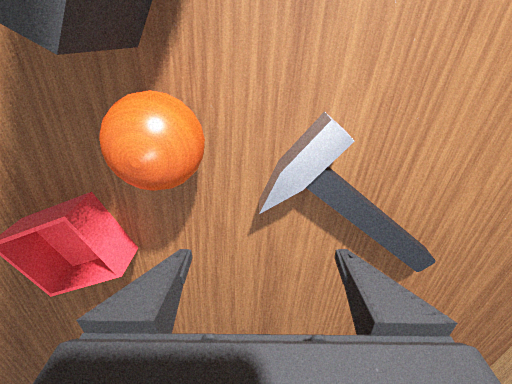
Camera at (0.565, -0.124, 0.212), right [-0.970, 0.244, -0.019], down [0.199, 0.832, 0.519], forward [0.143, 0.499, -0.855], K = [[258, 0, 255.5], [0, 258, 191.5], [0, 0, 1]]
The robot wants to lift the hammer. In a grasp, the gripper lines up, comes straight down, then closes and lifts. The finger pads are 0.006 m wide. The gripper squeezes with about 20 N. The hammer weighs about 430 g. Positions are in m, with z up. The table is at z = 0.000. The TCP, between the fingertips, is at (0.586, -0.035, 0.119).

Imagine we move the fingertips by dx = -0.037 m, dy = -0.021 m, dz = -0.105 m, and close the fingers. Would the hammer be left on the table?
Yes.

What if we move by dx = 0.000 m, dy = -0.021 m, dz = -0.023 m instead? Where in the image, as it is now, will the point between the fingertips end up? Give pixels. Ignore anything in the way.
(253, 194)

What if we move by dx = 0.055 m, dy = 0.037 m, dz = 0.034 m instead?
(168, 376)

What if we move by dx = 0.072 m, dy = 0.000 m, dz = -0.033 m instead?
(153, 234)

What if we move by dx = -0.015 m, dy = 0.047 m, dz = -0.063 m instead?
(295, 235)
